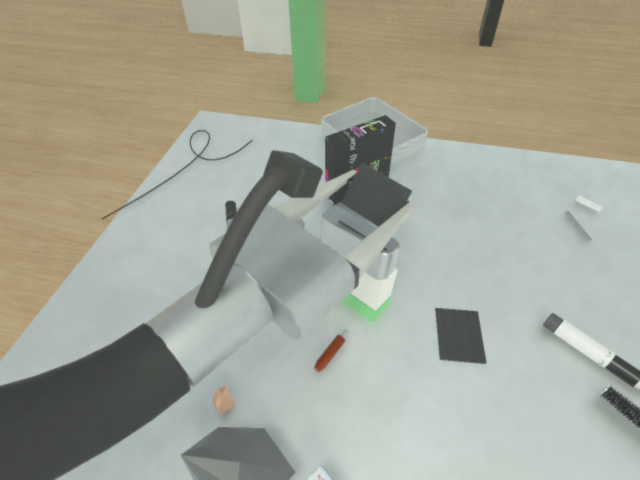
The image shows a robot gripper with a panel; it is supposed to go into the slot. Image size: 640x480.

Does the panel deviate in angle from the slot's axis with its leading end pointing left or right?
left

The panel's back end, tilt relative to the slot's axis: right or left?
right

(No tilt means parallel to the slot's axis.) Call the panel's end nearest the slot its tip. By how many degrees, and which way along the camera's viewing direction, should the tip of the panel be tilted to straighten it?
26° away from the camera

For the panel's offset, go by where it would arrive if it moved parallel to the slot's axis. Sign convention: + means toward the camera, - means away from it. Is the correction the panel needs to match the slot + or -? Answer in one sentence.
The correction is +.

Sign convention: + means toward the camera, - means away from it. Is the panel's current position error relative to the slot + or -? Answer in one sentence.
The error is -.
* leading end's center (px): [364, 217]
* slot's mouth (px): [361, 234]
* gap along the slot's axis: 0.012 m
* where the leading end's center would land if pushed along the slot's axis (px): [362, 227]
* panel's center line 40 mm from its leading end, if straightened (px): [370, 183]
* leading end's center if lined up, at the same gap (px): [363, 225]
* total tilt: 31°
